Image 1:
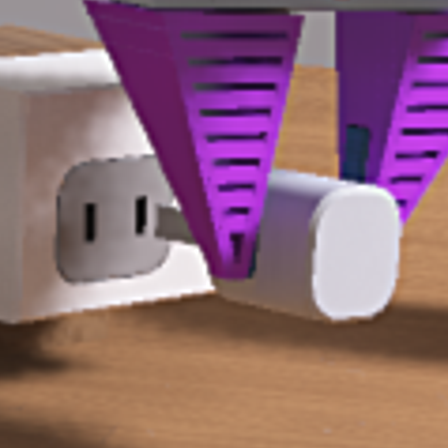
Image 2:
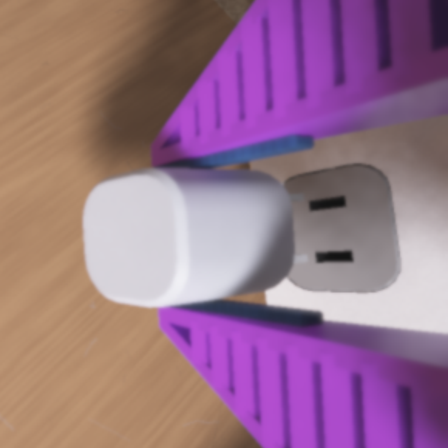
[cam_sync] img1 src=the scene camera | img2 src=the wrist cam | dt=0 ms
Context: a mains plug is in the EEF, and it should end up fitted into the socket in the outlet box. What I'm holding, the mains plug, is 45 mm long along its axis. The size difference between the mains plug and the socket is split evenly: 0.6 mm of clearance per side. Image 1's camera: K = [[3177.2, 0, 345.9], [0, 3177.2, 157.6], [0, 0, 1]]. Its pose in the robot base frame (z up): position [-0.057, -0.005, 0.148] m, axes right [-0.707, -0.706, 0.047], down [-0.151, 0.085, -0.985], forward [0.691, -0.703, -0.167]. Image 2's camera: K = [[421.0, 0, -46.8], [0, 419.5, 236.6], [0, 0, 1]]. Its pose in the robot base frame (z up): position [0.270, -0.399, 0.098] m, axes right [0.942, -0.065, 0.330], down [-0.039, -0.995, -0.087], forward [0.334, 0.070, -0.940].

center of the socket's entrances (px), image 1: (115,219)
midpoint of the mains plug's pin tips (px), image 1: (182,218)
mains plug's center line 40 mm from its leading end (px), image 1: (337,251)
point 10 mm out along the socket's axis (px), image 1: (150,228)
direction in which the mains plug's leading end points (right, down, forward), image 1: [-0.72, -0.13, 0.69]
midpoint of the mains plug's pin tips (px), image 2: (290,228)
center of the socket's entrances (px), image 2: (330,230)
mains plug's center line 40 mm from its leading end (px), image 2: (145,237)
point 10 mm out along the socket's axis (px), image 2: (302,231)
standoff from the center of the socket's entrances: 19 mm
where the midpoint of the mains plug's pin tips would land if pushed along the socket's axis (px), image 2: (347,225)
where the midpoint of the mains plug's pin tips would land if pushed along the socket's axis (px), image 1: (113,201)

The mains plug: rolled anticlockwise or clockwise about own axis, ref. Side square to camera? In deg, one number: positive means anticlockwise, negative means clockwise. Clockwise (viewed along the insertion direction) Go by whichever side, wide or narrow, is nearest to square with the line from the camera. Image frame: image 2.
-1

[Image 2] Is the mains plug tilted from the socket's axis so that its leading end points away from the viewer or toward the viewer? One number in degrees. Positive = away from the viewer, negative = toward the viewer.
1

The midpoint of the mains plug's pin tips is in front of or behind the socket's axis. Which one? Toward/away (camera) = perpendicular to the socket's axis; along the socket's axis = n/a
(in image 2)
in front

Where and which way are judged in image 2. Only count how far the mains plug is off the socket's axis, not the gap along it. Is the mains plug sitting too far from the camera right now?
No

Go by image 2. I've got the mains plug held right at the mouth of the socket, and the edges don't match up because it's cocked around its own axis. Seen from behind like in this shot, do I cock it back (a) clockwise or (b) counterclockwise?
b

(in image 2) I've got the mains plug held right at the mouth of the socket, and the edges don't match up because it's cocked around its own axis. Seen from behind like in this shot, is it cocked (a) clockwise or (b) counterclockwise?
a
